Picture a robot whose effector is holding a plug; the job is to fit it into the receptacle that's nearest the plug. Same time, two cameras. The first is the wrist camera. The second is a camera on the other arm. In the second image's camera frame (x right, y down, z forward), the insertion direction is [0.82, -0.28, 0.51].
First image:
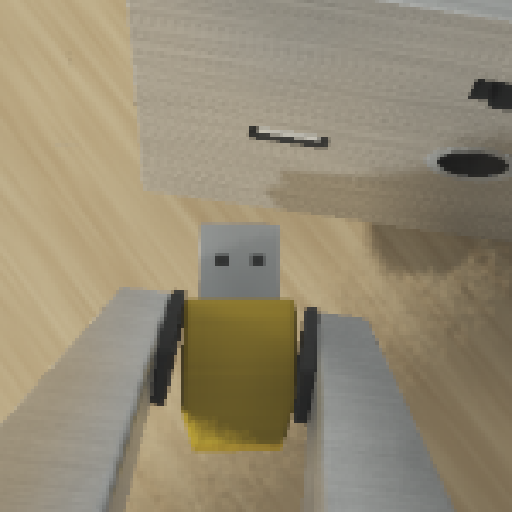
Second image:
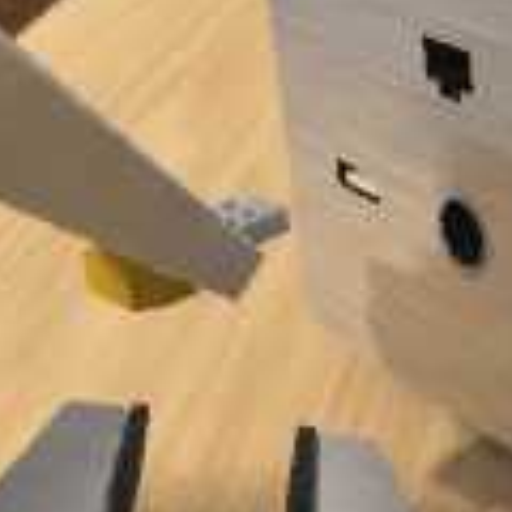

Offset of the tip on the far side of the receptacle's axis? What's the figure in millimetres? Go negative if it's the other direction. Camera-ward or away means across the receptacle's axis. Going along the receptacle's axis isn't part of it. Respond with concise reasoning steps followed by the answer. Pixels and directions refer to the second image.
The second image: tip at [267, 209], receptacle at [357, 181]
The first image: tip at [239, 228], receptacle at [288, 137]
Let g be the gap along the axis, d the offset away from the second image's camera, and s the offset downward in the second image
s ≈ -0.6 mm
In the second image it looks 15.9 mm out along the axis: 0.88 g + 0.48 d = 15.9
In the first image it looks -5.5 mm across the axis (right is positive): -0.9 d + 0.43 s = -5.5
Solving: g = 14.9 mm, d = 5.8 mm
So: 5.8
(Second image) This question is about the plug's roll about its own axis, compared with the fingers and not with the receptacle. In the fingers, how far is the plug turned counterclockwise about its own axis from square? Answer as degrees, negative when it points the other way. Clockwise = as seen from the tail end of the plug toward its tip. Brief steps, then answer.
Across its tip, its midline runs from [265, 197] to [269, 221]
Square in the fingers, that would run from [265, 197] to [269, 221]
So it's rolled about 0°
So: 0
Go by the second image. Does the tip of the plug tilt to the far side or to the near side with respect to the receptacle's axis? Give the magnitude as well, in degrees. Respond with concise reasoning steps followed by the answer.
Tip at [267, 209]
30 mm back along its center line: [119, 275]
If it were straight, that would be at [106, 267]
The difference has a component of 7.9 px to the near side
At about 2.17 px/mm, that's 7.9 / 2.17 = 3.6 mm
Its tail end leans asin(3.6 / 30) = 7° that way, so its tip points to the far side
So: 7 deg to the far side
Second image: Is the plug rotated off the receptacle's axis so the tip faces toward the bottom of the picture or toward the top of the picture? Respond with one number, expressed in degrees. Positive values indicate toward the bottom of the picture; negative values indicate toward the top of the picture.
-3
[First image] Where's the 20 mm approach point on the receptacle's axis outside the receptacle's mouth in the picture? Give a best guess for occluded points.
[271, 261]
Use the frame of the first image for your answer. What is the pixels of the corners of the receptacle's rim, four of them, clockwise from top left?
[249, 125], [330, 137], [327, 149], [247, 138]
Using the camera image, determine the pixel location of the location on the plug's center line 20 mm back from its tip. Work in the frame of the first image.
[238, 360]
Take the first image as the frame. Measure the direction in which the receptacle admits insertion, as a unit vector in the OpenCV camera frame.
[0.10, -0.90, 0.43]
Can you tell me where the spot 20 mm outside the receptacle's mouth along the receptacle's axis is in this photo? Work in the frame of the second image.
[256, 217]
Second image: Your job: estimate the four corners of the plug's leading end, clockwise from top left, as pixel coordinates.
[243, 189], [288, 206], [291, 230], [247, 213]
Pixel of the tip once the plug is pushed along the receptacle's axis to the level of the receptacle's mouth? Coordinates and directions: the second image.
[341, 183]
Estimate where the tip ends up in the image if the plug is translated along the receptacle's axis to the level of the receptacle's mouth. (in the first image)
[253, 137]
